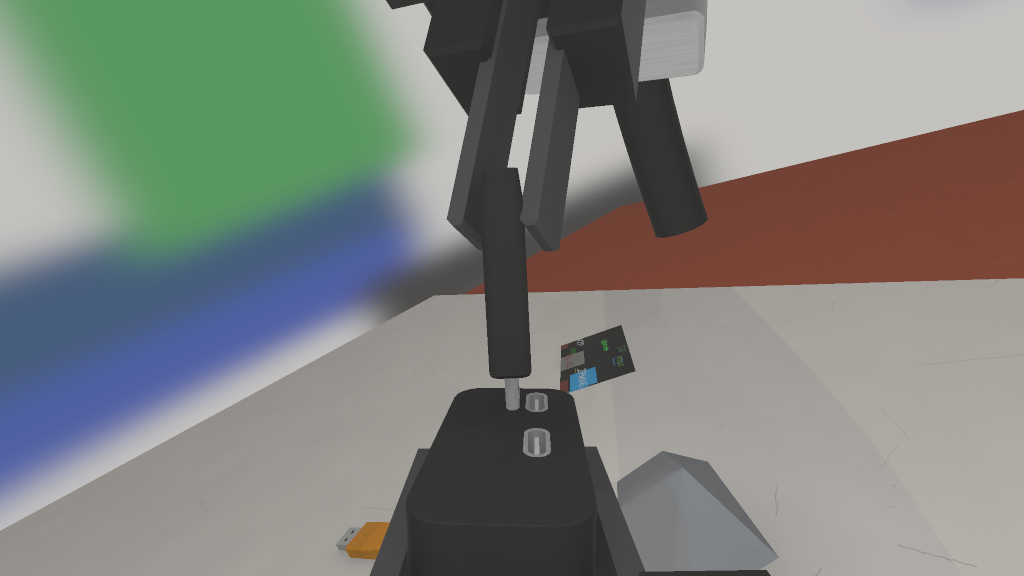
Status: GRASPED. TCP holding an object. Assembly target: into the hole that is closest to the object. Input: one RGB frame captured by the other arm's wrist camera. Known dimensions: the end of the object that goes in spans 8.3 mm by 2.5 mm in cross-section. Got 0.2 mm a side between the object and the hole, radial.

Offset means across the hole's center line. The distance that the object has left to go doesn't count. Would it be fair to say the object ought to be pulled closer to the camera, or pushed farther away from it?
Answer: pushed
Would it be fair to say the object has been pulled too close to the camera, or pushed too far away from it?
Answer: pulled
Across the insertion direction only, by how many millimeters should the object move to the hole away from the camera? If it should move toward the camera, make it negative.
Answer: +1.3 mm
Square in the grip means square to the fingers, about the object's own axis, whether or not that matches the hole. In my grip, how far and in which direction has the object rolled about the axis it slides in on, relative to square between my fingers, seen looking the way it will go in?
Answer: 21° counterclockwise
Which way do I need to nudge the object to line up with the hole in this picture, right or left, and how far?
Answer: Right, 4.5 mm
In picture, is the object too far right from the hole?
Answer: No
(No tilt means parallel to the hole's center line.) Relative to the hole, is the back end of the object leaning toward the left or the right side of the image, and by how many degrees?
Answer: Toward the left side, 3 degrees
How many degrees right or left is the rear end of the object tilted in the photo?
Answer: 3° left.
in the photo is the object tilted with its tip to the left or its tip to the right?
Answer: right
